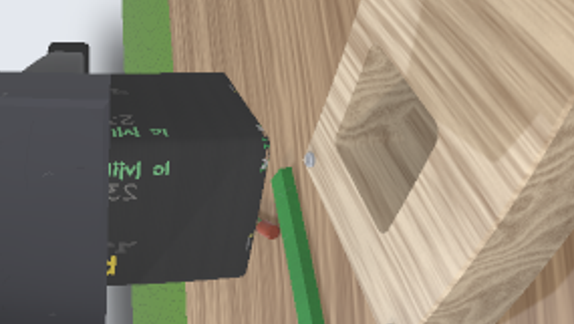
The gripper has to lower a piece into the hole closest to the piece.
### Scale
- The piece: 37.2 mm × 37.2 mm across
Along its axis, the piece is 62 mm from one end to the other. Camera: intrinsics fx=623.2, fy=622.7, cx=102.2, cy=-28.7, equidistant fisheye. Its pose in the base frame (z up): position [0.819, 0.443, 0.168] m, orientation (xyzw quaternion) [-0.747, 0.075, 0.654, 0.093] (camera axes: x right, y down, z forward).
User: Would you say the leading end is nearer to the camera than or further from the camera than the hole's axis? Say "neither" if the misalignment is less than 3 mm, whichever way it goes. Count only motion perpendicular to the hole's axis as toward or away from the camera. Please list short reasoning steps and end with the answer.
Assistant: Leading end at (234, 171), hole at (380, 138)
Gap along the axis ≈ 42.9 mm
Pushed straight in, it lands at (389, 159)
Its miss has a component of 7.8 px nearer to the camera
Scale that way ≈ 2.06 px/mm
Offset = 7.8 / 2.06 = 3.8 mm
So: nearer

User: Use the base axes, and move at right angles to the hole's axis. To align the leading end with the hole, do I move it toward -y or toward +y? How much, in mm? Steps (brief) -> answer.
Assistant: Move toward the bottom of the picture ≈ -5.9 mm, along [0.07, -1.00, 0.00]
Move further from the camera ≈ 3.8 mm, along [-1.00, -0.07, 0.00]
y: -5.9 × -1.0 + 3.8 × -0.07 = 5.6 mm
So: +y, 5.6 mm

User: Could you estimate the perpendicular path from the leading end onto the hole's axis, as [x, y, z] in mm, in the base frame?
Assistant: [-4.2, 5.6, 0.0]

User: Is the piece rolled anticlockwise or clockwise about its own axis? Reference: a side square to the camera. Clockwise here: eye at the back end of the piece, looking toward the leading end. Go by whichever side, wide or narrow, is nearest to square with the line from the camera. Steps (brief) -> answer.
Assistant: Across its leading end, its midline runs from (224, 232) to (244, 101)
Square to the camera, that would run from (236, 247) to (231, 95)
So it's rolled about 33° clockwise
So: clockwise

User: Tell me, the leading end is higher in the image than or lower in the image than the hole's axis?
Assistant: lower

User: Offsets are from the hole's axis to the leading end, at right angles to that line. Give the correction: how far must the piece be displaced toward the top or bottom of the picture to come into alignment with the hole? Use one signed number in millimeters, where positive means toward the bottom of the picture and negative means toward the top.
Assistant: -5.9 mm

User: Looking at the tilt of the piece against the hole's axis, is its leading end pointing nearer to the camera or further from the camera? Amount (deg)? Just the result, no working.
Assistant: nearer, 2 deg

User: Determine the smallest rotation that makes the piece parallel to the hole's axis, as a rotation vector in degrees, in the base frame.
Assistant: [-1, 2, 0]

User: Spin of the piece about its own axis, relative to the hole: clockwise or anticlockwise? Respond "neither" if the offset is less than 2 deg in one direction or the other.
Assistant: anticlockwise

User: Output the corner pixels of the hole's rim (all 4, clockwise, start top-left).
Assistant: (373, 37), (442, 131), (382, 239), (332, 142)

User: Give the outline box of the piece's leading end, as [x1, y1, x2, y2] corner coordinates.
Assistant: [207, 70, 271, 280]

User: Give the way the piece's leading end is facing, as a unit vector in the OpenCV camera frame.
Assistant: [1.00, 0.02, 0.10]

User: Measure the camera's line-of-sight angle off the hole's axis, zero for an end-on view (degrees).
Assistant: 57 deg

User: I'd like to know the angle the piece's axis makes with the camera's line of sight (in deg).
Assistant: 72 deg

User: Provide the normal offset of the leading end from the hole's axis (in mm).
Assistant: 7.0 mm
